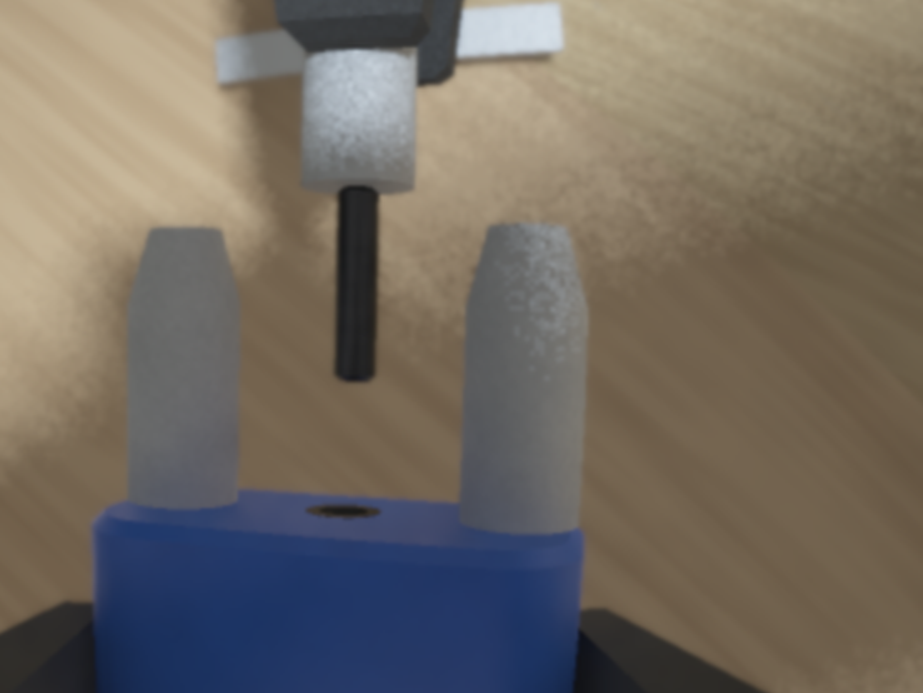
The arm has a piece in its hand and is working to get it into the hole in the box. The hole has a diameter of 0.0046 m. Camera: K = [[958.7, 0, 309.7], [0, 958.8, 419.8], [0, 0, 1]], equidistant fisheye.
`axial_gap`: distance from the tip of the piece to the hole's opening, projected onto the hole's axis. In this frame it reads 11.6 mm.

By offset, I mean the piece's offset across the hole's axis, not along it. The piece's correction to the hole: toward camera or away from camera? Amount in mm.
Toward camera, 3 mm.
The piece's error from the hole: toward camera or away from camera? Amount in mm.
Away from camera, 3 mm.
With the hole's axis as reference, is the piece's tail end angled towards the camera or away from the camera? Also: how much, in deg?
0.0 degrees
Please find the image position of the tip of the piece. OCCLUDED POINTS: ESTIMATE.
(354, 381)
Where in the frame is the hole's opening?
(343, 511)
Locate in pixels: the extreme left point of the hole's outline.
(318, 510)
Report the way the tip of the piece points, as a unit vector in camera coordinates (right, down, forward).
[-0.02, 1.00, 0.09]
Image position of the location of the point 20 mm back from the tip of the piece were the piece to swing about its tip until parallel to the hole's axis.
(358, 166)
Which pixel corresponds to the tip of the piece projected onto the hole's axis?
(346, 383)
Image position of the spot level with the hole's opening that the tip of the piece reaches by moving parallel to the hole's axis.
(351, 506)
